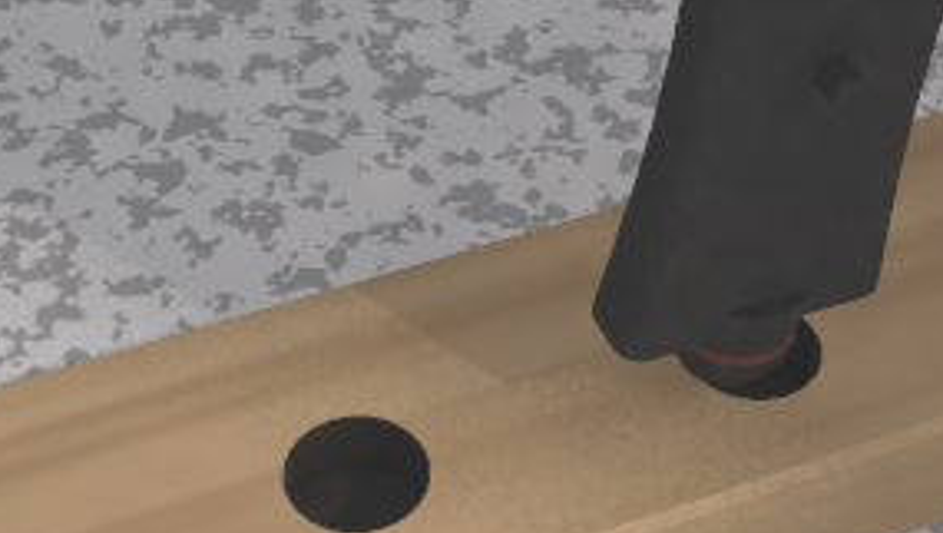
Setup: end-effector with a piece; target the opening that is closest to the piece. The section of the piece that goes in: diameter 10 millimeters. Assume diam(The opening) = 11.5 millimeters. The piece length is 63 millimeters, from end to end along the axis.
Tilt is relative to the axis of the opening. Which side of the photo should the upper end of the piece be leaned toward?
The left.
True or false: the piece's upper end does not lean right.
false
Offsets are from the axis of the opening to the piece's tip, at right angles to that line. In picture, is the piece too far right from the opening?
No
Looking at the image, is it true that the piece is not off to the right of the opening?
Yes
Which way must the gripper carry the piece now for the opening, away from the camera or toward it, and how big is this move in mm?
Away from the camera, 3.6 mm.
